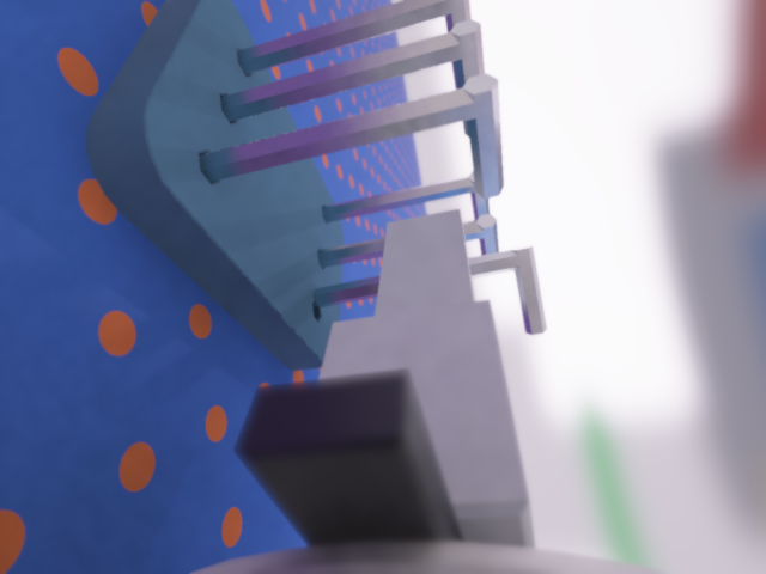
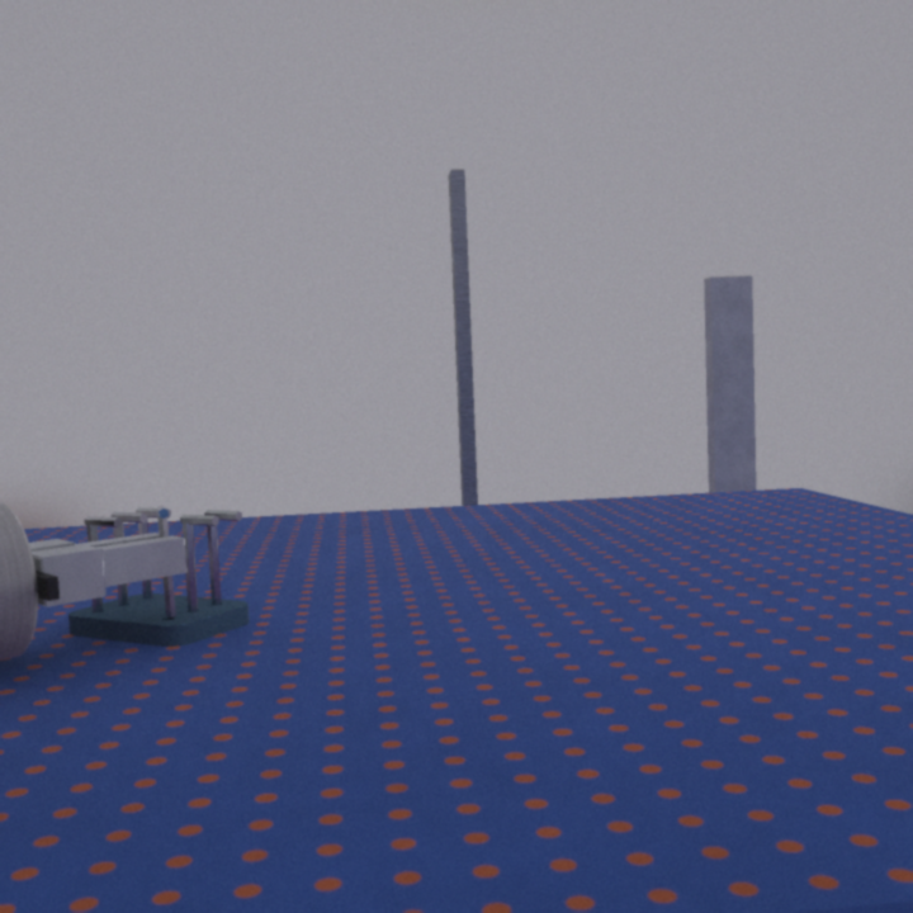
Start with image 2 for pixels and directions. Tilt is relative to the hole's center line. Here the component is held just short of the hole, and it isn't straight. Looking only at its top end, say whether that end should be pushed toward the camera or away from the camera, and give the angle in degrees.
Toward the camera, 1.6°

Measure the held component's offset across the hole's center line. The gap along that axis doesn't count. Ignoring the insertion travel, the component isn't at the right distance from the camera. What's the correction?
Bring it closer to the camera.

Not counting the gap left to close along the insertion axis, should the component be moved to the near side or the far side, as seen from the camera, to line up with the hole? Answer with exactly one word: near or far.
near

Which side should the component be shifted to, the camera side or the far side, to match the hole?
The camera side, 3 mm.

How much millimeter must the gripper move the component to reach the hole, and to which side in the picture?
2 mm to the left

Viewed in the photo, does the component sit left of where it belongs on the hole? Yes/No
No

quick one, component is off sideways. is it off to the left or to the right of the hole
to the right
